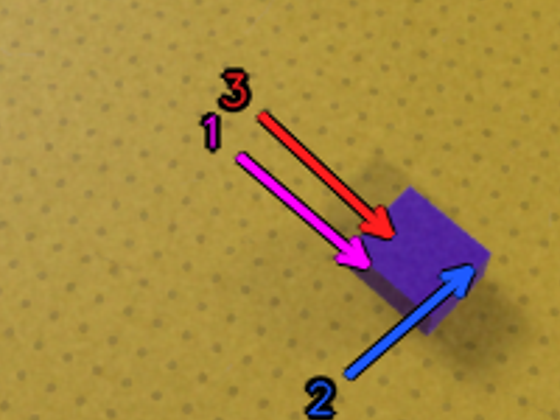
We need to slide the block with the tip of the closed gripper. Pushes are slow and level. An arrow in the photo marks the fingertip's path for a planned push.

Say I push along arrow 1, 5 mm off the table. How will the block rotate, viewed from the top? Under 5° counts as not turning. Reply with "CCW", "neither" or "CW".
CCW
